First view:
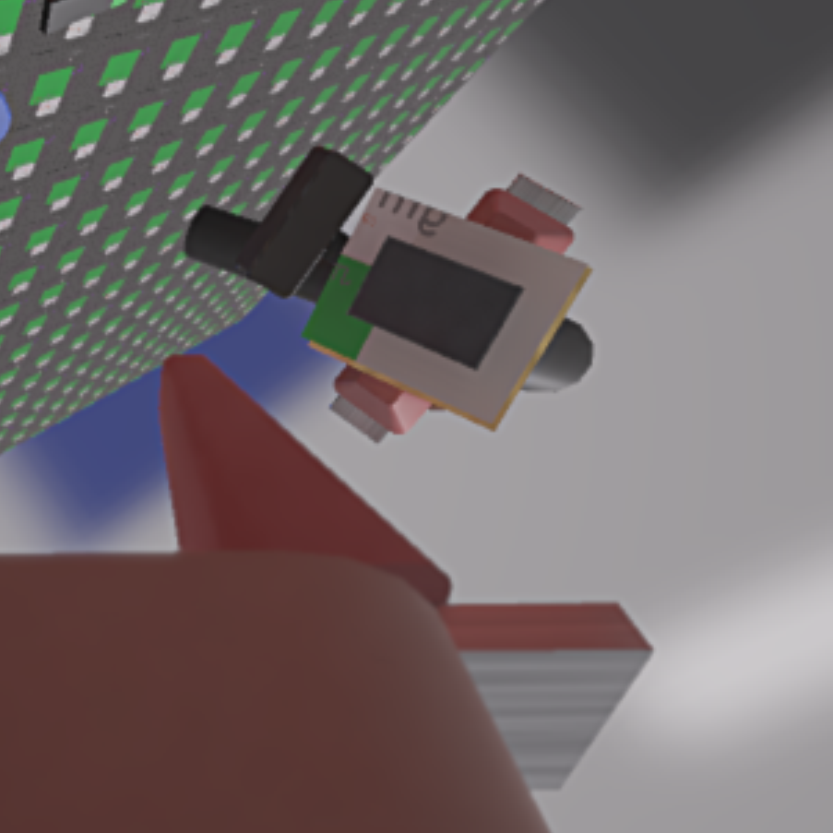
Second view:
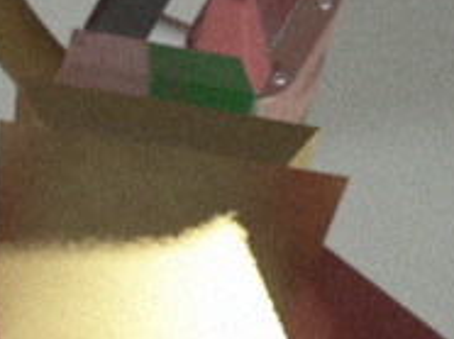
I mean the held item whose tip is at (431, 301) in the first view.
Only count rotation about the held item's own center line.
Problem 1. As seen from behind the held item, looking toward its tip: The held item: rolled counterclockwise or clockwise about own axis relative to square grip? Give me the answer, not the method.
Clockwise

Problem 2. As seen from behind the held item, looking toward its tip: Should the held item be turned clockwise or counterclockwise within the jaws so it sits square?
Counterclockwise

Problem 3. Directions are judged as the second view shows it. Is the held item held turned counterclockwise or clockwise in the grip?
Clockwise
